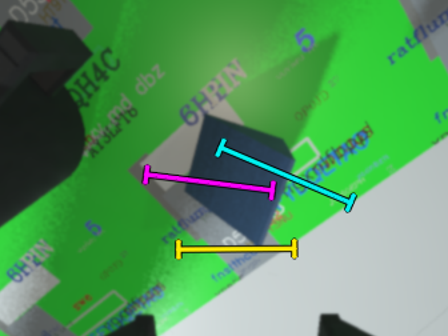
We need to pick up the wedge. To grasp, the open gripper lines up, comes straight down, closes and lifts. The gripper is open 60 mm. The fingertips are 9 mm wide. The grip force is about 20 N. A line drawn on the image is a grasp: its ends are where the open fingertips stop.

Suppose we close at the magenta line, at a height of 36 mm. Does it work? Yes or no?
No
